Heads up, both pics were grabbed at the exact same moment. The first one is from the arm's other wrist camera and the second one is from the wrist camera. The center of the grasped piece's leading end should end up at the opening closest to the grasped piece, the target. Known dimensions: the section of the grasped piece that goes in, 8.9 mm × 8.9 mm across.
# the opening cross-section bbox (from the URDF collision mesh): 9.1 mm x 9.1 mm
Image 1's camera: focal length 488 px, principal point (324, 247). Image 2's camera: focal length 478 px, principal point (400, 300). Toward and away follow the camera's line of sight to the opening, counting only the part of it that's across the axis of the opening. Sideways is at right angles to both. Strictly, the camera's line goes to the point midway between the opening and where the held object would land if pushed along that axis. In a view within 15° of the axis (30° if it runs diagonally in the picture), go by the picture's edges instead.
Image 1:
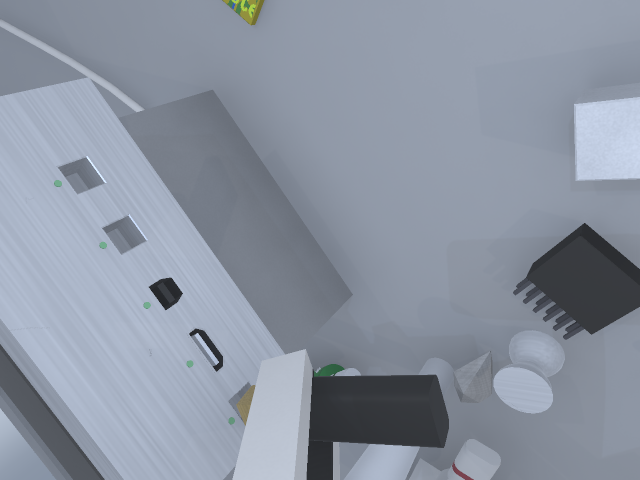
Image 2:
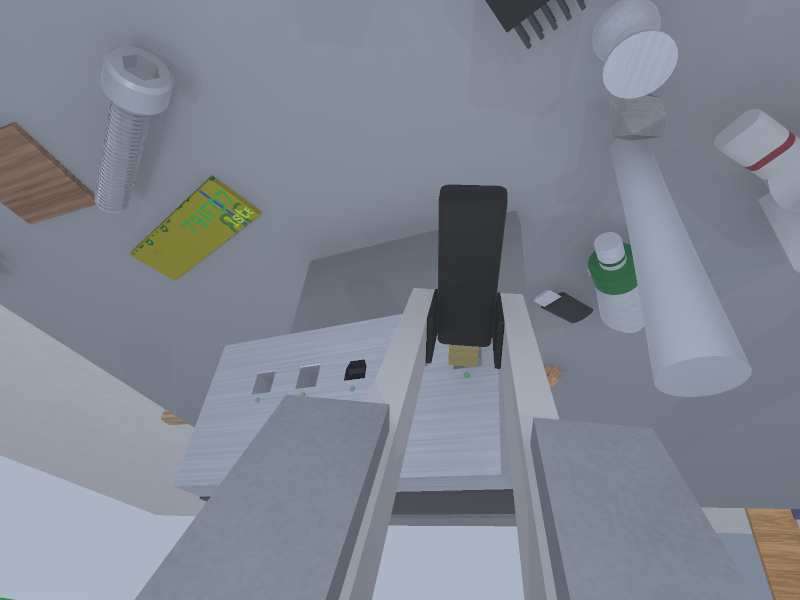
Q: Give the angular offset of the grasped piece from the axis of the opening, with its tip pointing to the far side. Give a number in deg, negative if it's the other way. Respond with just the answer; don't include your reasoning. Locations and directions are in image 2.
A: -1
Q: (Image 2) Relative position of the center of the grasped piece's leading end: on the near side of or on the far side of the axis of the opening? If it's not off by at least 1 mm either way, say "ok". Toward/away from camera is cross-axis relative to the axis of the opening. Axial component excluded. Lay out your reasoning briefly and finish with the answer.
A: Image 2: tip at (463, 355), opening at (467, 354)
Image 1: tip at (248, 406), opening at (248, 403)
Let g be the gap along the axis, d the offset away from image 2's camera, and s the offset to the right in image 2
s ≈ -1.3 mm
In image 2 it looks 0.3 mm out along the axis: 0.58 g + 0.82 d + 0.01 s = 0.3
In image 1 it looks 1.0 mm across the axis (down is positive): -0.83 d + 0.56 s = 1.0
Solving: g = 3.5 mm, d = -2.1 mm
Final answer: near side
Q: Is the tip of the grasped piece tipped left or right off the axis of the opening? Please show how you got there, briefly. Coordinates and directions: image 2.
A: Tip at (463, 355)
50 mm back along its center line: (471, 222)
If it were straight, that would be at (399, 254)
The difference has a component of 78.8 px right
At about 4.04 px/mm, that's 78.8 / 4.04 = 19.5 mm
Its rear end leans asin(19.5 / 50) = 23° that way, so its tip points left
Final answer: left
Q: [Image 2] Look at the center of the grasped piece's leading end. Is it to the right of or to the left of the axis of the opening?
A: left
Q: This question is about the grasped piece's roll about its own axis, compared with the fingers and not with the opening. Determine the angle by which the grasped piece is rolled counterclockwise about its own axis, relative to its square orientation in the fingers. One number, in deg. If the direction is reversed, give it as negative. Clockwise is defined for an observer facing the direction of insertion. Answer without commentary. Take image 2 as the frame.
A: 0
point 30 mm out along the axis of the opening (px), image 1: (307, 387)
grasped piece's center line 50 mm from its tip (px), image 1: (409, 410)
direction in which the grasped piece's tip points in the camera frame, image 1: [-0.88, 0.13, 0.46]
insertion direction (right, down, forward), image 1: [-0.63, 0.36, 0.69]
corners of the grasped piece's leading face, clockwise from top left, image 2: (450, 345), (476, 347), (476, 367), (449, 364)
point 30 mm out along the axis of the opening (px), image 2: (434, 301)
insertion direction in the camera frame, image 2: [0.41, 0.58, 0.71]
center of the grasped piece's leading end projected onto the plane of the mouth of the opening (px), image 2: (466, 361)
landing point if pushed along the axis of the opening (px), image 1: (242, 408)
